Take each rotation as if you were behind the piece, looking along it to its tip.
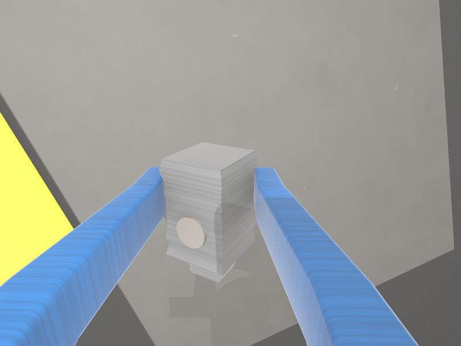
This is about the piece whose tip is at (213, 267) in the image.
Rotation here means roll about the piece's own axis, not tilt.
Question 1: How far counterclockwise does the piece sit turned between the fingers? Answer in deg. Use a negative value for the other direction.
-29

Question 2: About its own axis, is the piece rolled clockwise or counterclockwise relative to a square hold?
Clockwise
